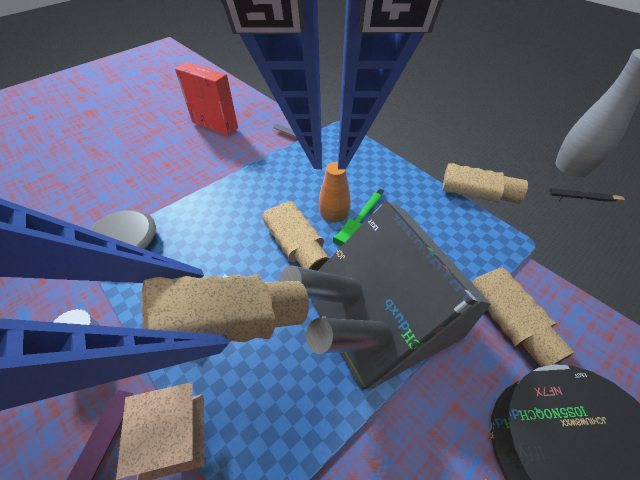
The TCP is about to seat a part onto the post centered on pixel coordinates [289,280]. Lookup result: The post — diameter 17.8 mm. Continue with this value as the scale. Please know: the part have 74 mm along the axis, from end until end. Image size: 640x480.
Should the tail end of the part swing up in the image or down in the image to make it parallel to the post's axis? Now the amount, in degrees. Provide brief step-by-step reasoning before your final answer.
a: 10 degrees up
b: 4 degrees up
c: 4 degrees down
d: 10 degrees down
Leading end at (298, 302)
50 mm back along its center line: (202, 310)
If it were straight, that would be at (219, 294)
The difference has a component of 19.4 px down in the image
At about 2.32 px/mm, that's 19.4 / 2.32 = 8.4 mm
Its tail end leans asin(8.4 / 50) = 10° that way, so its leading end points up in the image
Answer: a

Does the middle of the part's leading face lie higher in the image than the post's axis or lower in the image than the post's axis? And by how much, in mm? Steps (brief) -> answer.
Leading end at (298, 302), post at (289, 280)
Gap along the axis ≈ 4.8 mm
Pushed straight on, it lands at (304, 303)
Its miss has a component of 20.0 px down in the image
Scale that way ≈ 1.81 px/mm
Offset = 20.0 / 1.81 = 11.0 mm
Answer: Lower, 11.0 mm

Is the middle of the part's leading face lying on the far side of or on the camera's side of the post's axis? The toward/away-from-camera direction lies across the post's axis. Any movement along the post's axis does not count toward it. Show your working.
Leading end at (298, 302), post at (289, 280)
Gap along the axis ≈ 4.8 mm
Pushed straight on, it lands at (304, 303)
Its miss has a component of 17.2 px towards the camera
Scale that way ≈ 1.32 px/mm
Offset = 17.2 / 1.32 = 13.0 mm
Answer: Camera's side

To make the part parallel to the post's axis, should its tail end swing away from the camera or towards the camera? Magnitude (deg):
Towards, 18 degrees
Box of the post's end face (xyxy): [278, 265, 301, 296]
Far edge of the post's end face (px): (279, 279)
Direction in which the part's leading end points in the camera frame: [0.84, 0.03, 0.54]
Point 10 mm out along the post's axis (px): (277, 278)
